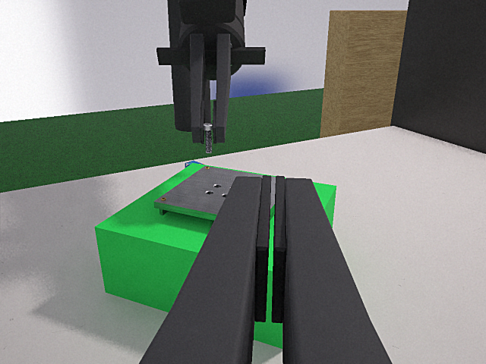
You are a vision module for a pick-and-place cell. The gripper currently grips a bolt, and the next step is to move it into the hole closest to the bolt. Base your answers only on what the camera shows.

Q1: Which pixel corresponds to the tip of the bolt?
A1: (208, 152)

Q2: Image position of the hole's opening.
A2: (209, 192)

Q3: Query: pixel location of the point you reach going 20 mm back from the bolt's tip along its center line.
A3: (208, 127)

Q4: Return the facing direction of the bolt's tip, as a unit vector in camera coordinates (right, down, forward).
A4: [0.00, 0.92, 0.39]

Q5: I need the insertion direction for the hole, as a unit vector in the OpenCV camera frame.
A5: [0.00, 0.92, 0.39]

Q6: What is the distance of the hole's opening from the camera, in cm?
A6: 32.9 cm
